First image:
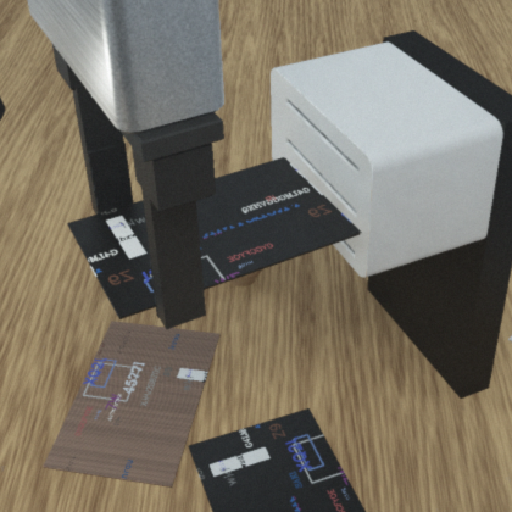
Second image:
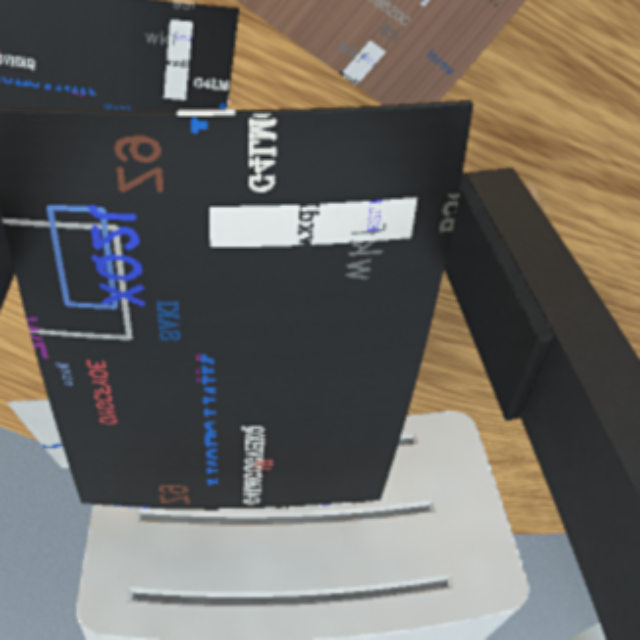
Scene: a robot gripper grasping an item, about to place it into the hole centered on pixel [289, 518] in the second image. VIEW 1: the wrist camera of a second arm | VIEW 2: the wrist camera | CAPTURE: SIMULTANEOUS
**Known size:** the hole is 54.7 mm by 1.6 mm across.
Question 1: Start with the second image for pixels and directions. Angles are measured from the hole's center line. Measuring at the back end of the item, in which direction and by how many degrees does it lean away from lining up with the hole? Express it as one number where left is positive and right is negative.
+3°

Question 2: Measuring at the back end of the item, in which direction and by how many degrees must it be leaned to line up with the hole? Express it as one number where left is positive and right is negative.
-3°

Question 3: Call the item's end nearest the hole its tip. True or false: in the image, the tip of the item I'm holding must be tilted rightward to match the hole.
False

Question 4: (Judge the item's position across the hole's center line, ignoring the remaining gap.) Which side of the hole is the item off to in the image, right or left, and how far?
Left, 10.7 mm
